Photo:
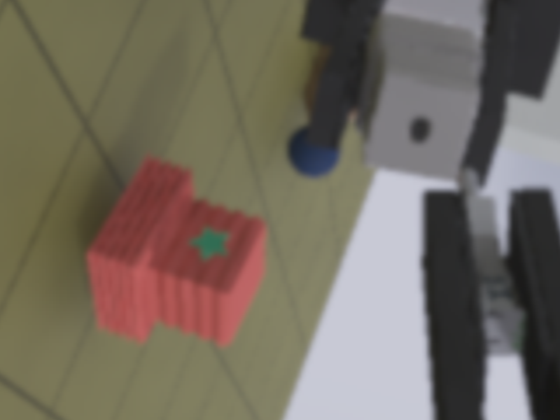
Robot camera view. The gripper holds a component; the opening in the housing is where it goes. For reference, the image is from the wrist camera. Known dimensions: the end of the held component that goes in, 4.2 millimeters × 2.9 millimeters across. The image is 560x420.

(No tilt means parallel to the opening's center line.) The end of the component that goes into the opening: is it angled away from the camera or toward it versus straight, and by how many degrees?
Toward the camera, 3°
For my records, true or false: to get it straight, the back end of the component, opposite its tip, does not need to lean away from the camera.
True
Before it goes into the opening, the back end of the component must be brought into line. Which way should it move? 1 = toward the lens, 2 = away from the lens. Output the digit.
1
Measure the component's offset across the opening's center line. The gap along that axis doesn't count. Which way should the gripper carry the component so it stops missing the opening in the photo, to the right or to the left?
It should carry it to the left.
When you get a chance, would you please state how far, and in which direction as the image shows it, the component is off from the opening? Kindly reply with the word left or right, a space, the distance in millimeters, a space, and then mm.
right 6 mm
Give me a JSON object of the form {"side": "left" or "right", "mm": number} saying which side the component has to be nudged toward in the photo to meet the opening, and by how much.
{"side": "left", "mm": 6}
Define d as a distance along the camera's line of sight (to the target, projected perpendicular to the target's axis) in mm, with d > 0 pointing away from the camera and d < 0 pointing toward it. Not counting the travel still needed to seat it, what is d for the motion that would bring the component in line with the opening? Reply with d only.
-2
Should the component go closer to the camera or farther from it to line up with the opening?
Closer
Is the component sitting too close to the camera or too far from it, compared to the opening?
Too far
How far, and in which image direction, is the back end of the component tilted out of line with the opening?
3° to the right
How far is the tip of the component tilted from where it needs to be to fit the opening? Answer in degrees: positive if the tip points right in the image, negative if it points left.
-3°
